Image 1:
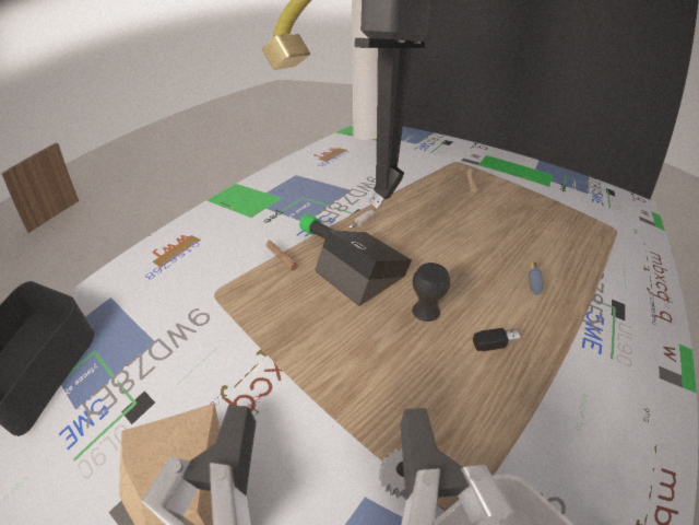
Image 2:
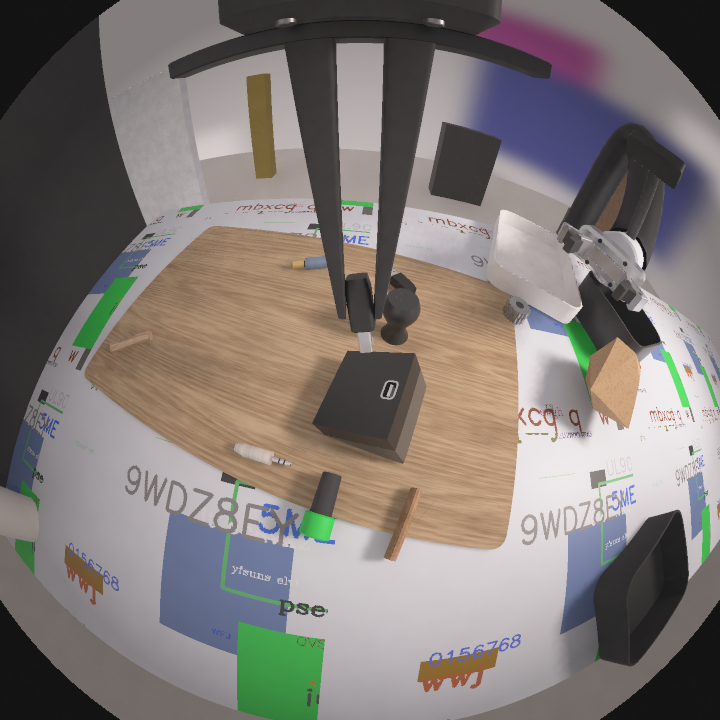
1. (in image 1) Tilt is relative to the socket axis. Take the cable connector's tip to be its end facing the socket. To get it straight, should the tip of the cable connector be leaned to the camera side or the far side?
Lean it 17° to the camera side.
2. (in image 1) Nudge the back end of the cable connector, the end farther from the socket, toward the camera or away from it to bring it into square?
Away from it
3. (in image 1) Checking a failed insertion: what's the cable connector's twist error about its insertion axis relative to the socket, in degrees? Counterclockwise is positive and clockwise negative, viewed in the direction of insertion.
20°
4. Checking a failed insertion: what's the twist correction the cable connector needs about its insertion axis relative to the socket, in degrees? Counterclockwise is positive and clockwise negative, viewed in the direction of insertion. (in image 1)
-20°
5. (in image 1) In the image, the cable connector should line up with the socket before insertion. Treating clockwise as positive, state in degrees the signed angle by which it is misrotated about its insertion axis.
-20°
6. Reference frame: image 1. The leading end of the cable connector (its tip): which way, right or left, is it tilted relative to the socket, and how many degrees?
Left, 11°
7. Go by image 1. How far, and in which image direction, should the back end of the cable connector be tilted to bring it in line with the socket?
11° to the left
